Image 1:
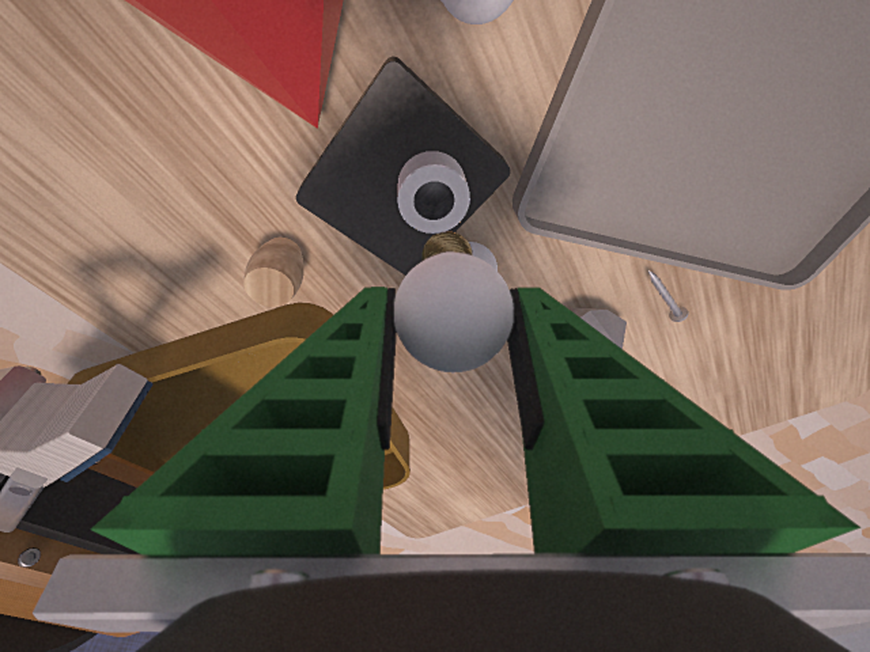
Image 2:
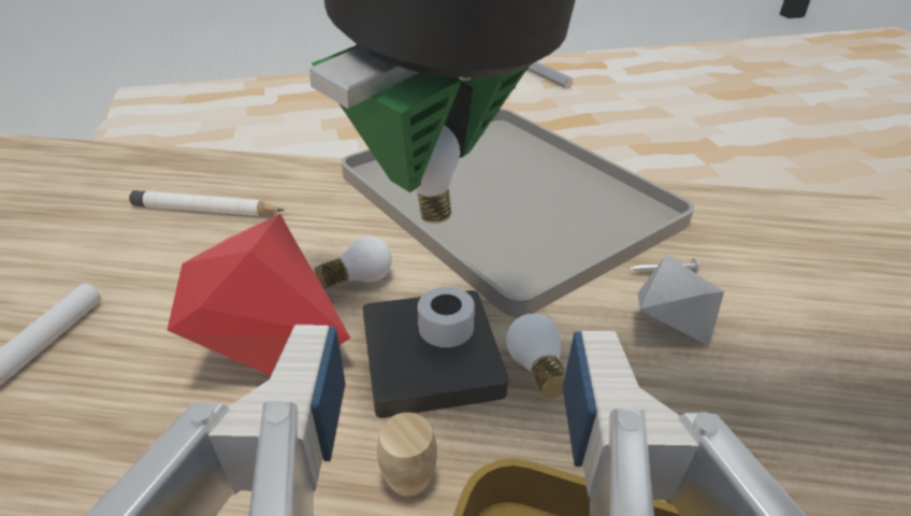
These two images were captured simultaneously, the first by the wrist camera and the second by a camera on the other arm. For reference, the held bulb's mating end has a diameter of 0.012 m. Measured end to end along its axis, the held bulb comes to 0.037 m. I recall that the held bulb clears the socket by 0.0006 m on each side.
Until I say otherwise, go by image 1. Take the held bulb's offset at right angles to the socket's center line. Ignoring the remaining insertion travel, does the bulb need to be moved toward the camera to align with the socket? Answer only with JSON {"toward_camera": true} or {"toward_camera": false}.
{"toward_camera": false}
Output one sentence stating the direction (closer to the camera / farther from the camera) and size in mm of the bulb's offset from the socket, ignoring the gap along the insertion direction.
The bulb is 5 mm closer to the camera.
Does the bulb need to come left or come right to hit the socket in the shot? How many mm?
Left, 1 mm
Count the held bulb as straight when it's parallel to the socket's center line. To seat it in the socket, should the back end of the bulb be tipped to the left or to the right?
right
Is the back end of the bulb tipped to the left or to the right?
left
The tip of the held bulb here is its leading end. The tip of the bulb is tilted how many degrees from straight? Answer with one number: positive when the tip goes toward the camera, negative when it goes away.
-6°
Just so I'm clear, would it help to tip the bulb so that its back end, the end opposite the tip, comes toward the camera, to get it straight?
No
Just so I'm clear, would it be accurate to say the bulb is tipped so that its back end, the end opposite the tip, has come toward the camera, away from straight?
Yes
